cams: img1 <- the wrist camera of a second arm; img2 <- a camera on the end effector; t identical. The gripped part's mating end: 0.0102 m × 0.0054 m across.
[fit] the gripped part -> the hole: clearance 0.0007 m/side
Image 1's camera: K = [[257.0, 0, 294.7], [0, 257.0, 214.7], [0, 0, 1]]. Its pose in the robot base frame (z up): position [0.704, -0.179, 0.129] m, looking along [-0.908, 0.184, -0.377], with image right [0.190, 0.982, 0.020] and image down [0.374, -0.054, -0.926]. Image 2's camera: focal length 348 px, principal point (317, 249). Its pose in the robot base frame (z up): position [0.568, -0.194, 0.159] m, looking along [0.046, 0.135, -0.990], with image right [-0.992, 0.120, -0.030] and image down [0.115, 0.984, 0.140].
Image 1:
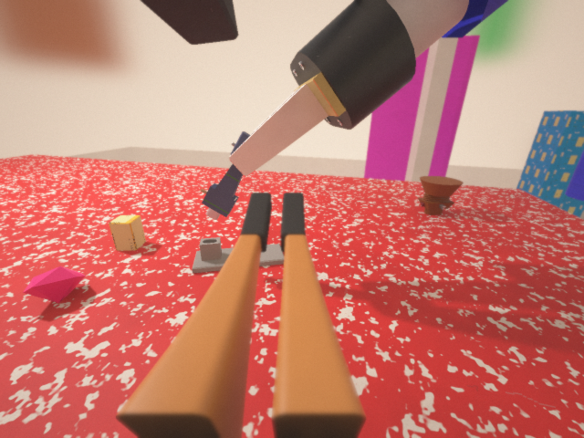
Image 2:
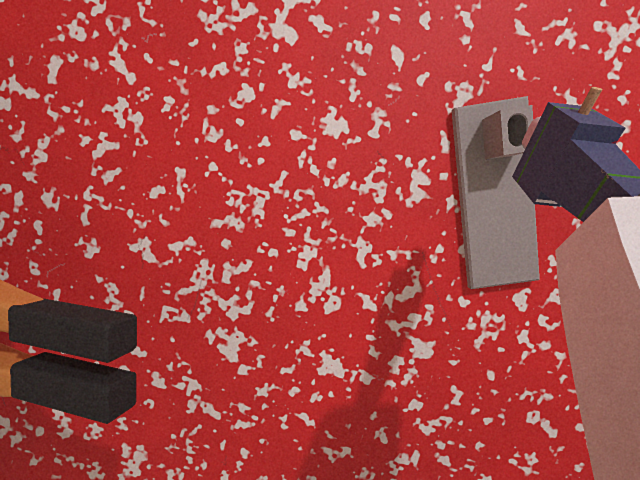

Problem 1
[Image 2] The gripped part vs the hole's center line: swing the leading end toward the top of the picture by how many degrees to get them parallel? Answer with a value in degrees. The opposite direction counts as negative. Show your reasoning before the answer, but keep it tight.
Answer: Leading end at (534, 132)
30 mm back along its center line: (589, 180)
If it were straight, that would be at (616, 106)
The difference has a component of 63.2 px toward the bottom of the picture
At about 4.43 px/mm, that's 63.2 / 4.43 = 14.3 mm
Its tail end leans asin(14.3 / 30) = 28° that way, so its leading end points toward the top of the picture
Final answer: -28

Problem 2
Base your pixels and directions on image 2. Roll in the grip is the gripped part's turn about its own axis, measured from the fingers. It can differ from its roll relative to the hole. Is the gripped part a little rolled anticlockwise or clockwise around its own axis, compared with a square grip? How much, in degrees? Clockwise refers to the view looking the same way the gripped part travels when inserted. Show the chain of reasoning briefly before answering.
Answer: Across its leading end, its midline runs from (527, 148) to (542, 116)
Square in the fingers, that would run from (529, 148) to (540, 116)
So it's rolled about 8° clockwise
Final answer: Clockwise, 8°

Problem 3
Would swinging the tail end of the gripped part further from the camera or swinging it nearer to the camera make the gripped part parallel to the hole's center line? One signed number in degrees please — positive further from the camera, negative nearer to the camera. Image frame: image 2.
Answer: +13

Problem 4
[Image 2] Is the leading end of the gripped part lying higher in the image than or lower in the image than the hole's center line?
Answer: Lower

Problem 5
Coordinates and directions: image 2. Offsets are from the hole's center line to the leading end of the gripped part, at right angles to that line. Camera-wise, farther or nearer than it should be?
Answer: Nearer

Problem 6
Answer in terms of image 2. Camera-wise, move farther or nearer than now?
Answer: Farther

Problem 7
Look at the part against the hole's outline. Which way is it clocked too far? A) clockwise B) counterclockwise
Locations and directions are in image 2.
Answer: A

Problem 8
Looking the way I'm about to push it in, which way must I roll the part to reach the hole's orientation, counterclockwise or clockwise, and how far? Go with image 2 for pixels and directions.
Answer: Counterclockwise, 15°.

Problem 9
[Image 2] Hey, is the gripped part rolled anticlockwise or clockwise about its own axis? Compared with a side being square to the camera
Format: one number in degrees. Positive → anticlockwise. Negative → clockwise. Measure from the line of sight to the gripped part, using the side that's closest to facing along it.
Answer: +28
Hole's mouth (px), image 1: (210, 240)
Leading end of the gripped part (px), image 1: (211, 216)
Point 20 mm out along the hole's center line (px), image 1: (207, 219)
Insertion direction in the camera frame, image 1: [-0.02, 0.93, 0.38]
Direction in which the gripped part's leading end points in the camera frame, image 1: [-0.53, 0.79, 0.31]
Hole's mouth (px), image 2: (517, 130)
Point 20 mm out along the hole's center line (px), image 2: (551, 117)
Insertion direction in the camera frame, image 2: [0.03, -0.14, 0.99]
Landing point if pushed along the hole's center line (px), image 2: (493, 146)
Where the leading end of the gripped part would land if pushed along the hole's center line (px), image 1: (214, 245)
